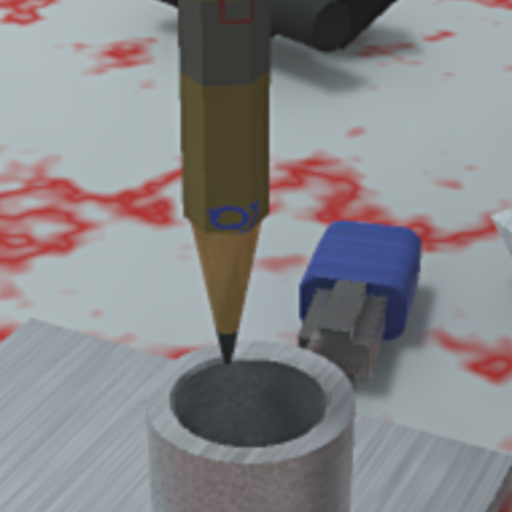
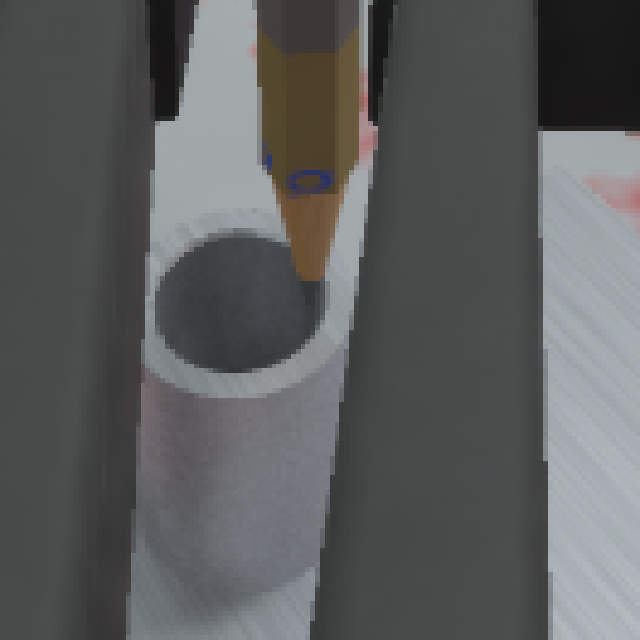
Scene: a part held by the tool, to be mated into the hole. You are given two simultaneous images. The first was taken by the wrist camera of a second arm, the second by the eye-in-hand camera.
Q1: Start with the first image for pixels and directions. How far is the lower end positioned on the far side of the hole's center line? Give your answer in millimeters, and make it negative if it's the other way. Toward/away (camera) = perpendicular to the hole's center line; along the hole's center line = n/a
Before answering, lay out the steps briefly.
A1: The first image: lower end at (227, 362), hole at (250, 398)
The second image: lower end at (311, 304), hole at (238, 297)
Let g be the gap along the axis, d the offset away from the first image's camera, and s the offset to the right in the first image
s ≈ -2.5 mm
In the first image it looks 4.2 mm out along the axis: 0.81 g + 0.58 d + 0.01 s = 4.2
In the second image it looks -1.2 mm out along the axis: 0.66 g - 0.41 d - 0.64 s = -1.2
Solving: g = 0.2 mm, d = 7.1 mm
Answer: 7.1
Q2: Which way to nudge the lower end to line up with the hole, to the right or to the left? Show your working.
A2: Lower end at (227, 362), hole at (250, 398)
Gap along the axis ≈ 0.2 mm
Pushed straight in, it lands at (227, 363)
Its miss has a component of 22.1 px to the left
Scale that way ≈ 8.7 px/mm
Offset = 22.1 / 8.7 = 2.5 mm
Answer: right
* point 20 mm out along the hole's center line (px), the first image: (248, 242)
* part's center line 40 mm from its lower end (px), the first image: (224, 39)
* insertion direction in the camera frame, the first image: [0.02, 0.88, 0.48]
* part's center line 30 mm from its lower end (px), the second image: (309, 79)
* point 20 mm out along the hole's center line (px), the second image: (234, 151)
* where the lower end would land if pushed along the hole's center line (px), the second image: (311, 305)
